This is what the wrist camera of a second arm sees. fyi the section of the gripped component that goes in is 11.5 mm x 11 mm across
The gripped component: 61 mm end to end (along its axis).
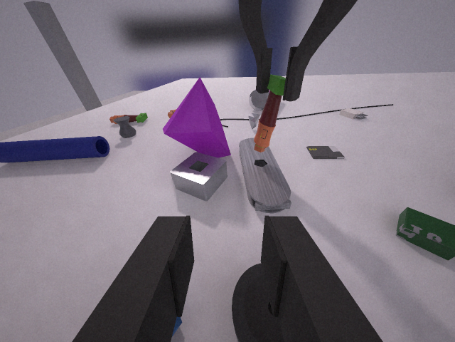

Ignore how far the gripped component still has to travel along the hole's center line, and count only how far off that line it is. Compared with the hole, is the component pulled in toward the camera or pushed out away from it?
Pushed out

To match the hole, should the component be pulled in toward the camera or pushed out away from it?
Pulled in

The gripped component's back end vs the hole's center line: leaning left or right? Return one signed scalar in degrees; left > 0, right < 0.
-11

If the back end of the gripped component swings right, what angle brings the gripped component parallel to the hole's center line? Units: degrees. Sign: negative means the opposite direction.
-11

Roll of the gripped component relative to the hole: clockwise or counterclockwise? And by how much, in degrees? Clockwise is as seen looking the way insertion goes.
Can't tell exactly from this view: somewhere between 4° clockwise and 31° counterclockwise. A closer look or another angle would help.

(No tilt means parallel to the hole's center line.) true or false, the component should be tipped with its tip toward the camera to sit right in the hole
false

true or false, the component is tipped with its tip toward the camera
true

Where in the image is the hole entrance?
(260, 163)

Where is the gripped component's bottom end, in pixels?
(259, 149)

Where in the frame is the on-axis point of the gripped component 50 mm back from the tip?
(275, 93)

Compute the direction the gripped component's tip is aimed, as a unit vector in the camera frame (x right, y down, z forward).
[-0.14, 0.79, 0.59]

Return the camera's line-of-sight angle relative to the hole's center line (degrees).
55°

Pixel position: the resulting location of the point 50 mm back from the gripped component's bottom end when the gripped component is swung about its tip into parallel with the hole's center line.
(263, 93)

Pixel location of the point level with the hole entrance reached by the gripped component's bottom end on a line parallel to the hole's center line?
(258, 159)

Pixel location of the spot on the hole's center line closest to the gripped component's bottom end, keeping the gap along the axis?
(261, 152)
